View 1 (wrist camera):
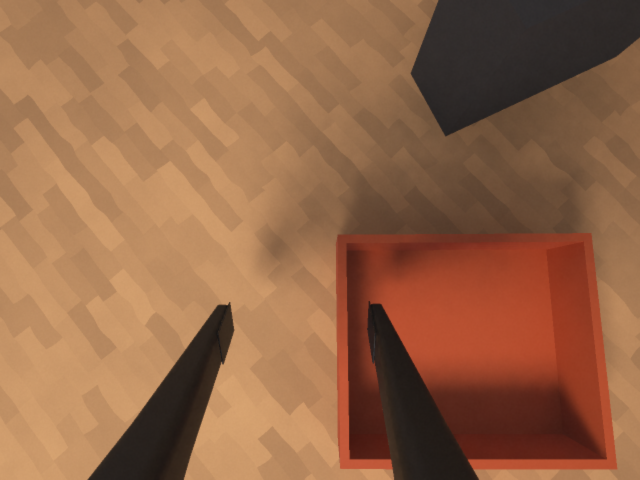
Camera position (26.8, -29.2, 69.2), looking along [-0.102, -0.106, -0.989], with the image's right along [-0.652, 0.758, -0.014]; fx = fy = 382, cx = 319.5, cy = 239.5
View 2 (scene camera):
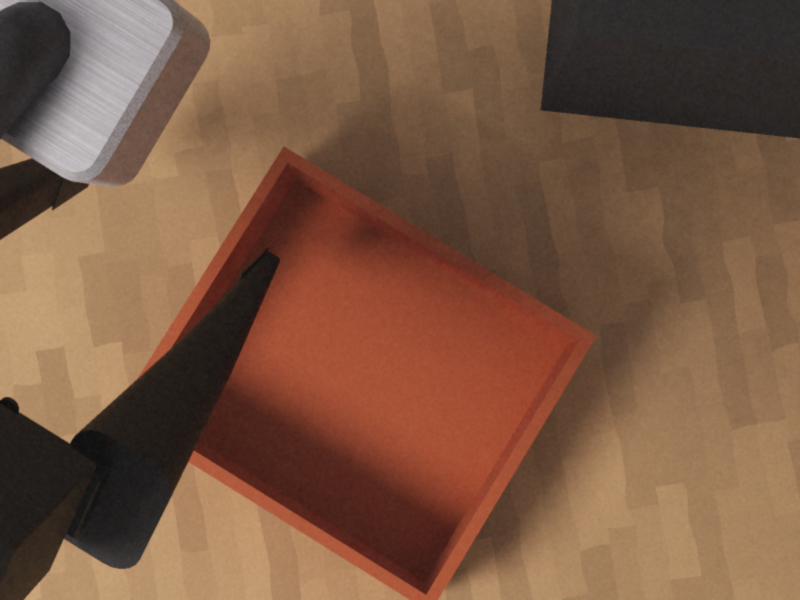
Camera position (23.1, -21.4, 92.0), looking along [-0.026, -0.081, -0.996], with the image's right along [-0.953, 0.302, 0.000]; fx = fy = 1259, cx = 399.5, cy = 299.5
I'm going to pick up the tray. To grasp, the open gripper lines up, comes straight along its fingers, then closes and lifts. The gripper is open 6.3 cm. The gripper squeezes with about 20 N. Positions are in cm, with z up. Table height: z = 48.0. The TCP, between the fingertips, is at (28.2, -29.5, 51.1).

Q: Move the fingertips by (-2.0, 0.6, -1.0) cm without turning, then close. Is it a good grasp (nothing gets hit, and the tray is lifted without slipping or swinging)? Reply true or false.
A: true

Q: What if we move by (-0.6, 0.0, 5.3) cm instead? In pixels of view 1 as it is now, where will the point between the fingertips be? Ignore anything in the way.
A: (302, 309)
